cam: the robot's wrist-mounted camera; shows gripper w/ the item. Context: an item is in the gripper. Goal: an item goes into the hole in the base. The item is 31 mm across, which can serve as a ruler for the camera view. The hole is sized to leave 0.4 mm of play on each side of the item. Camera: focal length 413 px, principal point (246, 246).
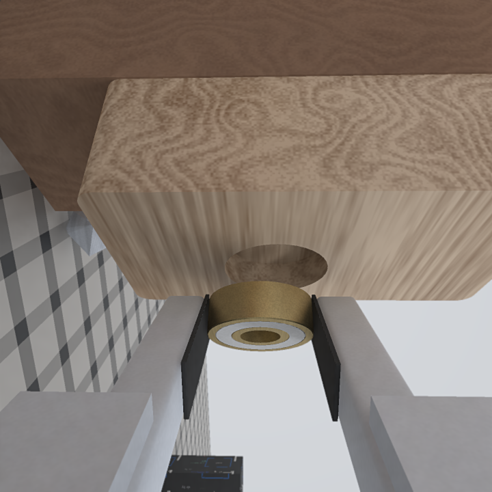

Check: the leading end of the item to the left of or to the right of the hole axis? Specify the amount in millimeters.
Left, 4.9 mm
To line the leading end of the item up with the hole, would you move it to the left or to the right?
Right
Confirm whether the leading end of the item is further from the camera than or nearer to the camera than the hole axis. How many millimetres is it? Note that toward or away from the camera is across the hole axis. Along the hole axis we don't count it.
Further, 2.5 mm
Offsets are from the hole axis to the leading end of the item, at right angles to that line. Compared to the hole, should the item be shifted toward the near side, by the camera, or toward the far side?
Toward the near side, 2.5 mm.
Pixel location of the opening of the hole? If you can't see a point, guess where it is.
(275, 270)
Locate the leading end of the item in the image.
(260, 302)
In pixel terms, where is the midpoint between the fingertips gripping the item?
(260, 315)
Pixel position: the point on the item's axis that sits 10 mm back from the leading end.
(260, 334)
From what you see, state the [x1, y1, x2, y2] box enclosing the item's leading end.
[209, 281, 311, 320]
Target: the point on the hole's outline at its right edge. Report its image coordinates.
(327, 269)
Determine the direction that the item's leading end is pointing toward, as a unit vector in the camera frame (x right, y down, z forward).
[0.02, -0.87, 0.50]
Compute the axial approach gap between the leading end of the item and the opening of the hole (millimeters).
9.8 mm
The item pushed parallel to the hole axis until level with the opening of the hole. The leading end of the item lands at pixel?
(260, 273)
